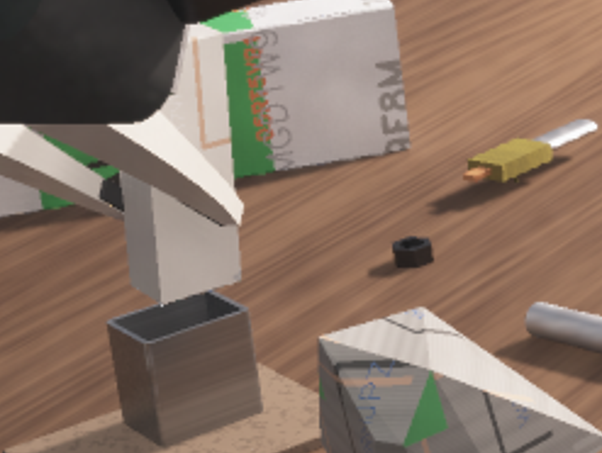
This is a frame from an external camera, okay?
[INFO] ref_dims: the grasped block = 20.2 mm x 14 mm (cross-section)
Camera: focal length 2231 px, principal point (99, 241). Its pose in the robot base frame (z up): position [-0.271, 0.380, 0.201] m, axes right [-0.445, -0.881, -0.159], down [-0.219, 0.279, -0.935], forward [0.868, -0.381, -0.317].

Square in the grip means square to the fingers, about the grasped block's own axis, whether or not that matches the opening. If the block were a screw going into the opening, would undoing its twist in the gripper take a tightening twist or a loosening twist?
It would take a loosening twist of 28 degrees.
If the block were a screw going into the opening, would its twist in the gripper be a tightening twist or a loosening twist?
It would be a tightening twist of 28 degrees.
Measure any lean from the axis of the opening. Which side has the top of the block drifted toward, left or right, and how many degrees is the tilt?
Right, 4°
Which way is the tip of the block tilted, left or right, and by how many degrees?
Left, 4 degrees
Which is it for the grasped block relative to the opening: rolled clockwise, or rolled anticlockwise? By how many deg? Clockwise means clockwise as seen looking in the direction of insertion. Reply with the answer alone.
1° anticlockwise
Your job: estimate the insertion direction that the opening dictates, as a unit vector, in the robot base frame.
[0.00, 0.00, -1.00]
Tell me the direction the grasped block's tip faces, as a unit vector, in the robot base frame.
[0.07, 0.04, -1.00]
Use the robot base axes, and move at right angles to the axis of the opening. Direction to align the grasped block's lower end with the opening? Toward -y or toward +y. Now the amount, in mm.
3 mm +y
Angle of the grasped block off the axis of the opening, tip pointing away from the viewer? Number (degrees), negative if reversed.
+3
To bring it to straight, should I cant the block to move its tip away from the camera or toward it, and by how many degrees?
Tip toward the camera, 3°
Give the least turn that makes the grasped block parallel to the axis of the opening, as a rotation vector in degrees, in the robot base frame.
[-2, 4, 0]
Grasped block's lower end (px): (186, 285)
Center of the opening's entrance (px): (176, 315)
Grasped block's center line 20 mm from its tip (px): (178, 200)
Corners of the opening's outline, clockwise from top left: (111, 321), (204, 290), (243, 309), (148, 341)
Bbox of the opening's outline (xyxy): [111, 290, 243, 341]
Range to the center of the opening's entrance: 49.1 cm
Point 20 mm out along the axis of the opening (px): (163, 230)
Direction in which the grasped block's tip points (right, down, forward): [0.10, 0.93, 0.36]
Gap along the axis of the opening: 6 mm
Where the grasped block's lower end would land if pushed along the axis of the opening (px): (190, 310)
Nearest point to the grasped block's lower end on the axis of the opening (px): (172, 289)
